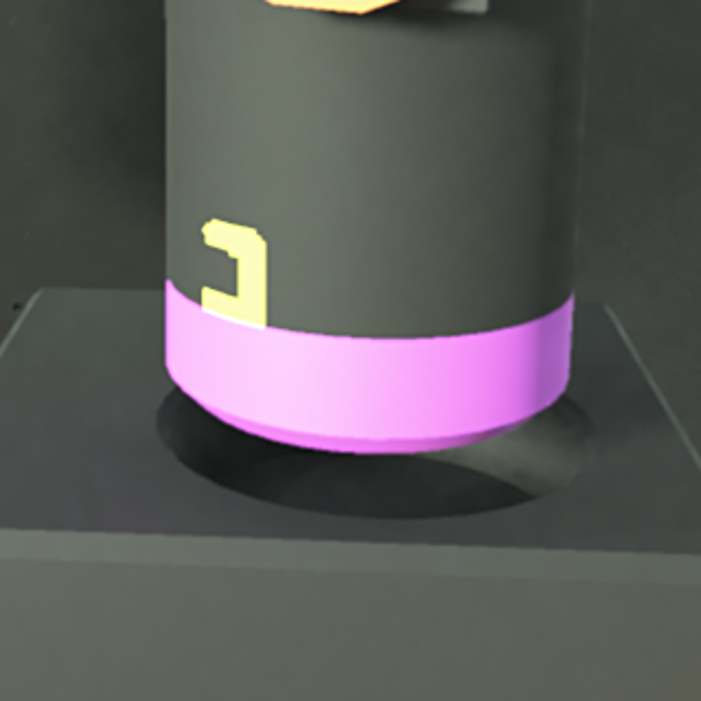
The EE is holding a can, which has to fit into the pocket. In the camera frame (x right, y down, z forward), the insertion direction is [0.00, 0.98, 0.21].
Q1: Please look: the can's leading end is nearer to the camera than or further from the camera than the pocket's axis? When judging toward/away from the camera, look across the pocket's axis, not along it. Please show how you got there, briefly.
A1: Leading end at x=364, y=381, pocket at x=374, y=419
Gap along the axis ≈ 7.3 mm
Pushed straight in, it lands at x=362, y=461
Its miss has a component of 42.4 px nearer to the camera
Scale that way ≈ 4.53 px/mm
Offset = 42.4 / 4.53 = 9.4 mm
Answer: Nearer
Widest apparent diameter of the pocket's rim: 419 px
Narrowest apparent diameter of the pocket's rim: 163 px
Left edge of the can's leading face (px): x=193, y=373
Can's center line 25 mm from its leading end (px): x=372, y=90
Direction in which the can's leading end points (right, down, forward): [0.00, 0.98, 0.21]
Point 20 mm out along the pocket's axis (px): x=380, y=208
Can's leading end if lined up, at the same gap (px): x=376, y=344
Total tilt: 0°
